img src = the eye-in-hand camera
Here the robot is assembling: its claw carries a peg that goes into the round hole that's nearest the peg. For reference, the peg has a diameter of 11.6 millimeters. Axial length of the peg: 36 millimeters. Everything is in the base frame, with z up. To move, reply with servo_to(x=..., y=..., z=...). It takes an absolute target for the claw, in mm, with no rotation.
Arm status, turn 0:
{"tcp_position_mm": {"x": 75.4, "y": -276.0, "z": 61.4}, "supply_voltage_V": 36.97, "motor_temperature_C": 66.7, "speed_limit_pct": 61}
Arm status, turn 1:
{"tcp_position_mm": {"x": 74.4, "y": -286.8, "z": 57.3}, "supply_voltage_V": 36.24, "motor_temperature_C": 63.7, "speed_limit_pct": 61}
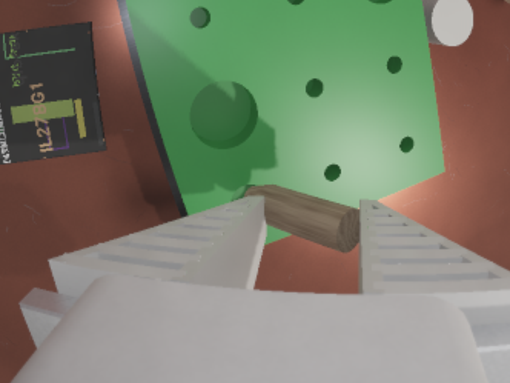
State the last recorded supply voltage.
36.24 V
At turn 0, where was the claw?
{"x": 75.4, "y": -276.0, "z": 61.4}
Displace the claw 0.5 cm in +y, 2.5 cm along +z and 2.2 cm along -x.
servo_to(x=52.4, y=-281.8, z=82.3)
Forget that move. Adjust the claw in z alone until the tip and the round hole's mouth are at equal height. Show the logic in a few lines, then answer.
Now at {"x": 74.4, "y": -286.8, "z": 57.3}
Move by {"x": 0.0, "y": 0.0, "z": -8.5}
x: 74.4 + 0.0 = 74.4
y: -286.8 + 0.0 = -286.8
z: 57.3 - 8.5 = 48.8
Answer: servo_to(x=74.4, y=-286.8, z=48.8)
